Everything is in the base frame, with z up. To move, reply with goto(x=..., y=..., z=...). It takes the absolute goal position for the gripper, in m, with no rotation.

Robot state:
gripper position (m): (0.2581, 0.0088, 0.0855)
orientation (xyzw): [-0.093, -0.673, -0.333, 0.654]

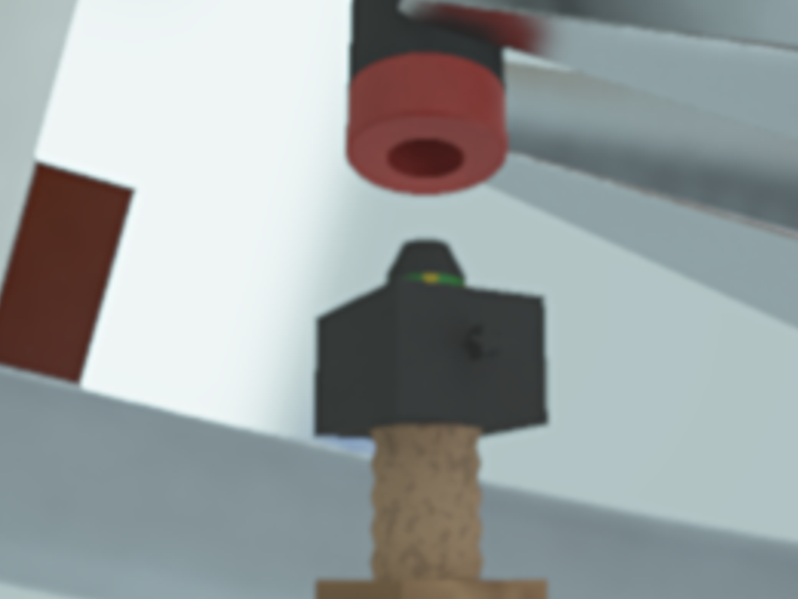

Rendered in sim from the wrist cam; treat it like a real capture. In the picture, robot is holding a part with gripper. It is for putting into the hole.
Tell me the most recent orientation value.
[-0.093, -0.673, -0.333, 0.654]
